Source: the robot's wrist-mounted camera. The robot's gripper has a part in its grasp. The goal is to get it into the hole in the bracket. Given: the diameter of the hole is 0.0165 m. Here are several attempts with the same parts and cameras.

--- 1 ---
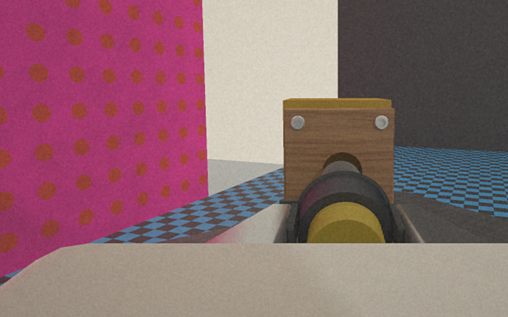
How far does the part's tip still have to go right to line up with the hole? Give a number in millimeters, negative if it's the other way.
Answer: +0.9

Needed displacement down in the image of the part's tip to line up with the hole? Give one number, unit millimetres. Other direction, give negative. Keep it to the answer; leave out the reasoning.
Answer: -1.6
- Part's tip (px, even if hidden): (340,178)
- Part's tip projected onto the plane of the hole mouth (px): (340,175)

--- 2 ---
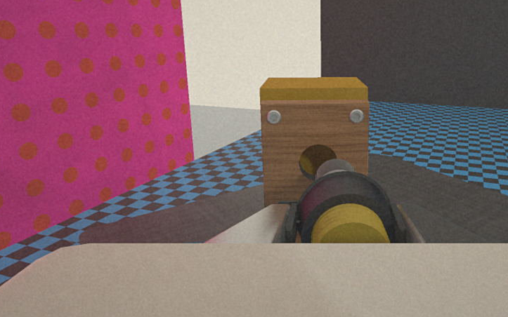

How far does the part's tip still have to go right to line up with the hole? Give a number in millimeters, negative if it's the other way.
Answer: -6.2

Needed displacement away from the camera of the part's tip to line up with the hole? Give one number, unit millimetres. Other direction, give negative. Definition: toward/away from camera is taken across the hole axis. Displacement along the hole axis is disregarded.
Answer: -2.7
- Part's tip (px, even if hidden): (335,175)
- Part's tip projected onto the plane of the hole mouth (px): (333,166)

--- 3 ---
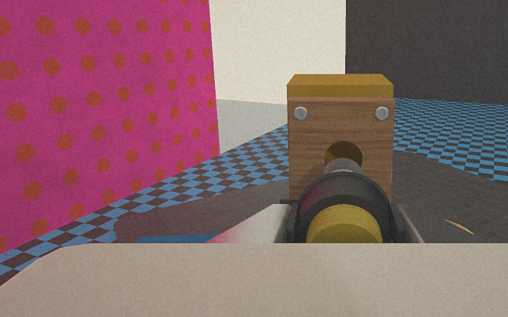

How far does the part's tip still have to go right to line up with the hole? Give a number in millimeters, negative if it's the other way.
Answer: +1.0

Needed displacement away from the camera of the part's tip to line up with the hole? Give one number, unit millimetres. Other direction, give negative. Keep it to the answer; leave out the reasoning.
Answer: -2.0
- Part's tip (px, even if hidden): (342,174)
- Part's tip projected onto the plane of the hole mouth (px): (341,163)

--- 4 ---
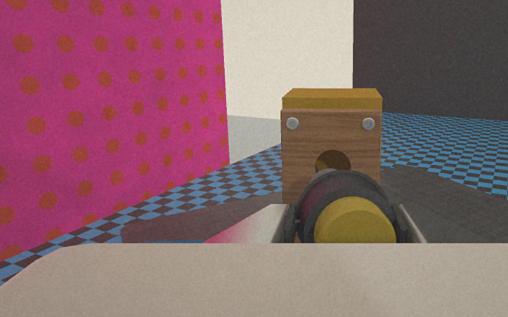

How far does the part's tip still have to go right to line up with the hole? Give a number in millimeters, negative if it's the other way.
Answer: +1.3

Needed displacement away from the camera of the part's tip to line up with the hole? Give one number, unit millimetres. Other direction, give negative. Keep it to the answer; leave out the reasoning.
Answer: -1.1
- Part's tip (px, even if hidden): (327,186)
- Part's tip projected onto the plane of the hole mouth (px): (329,169)
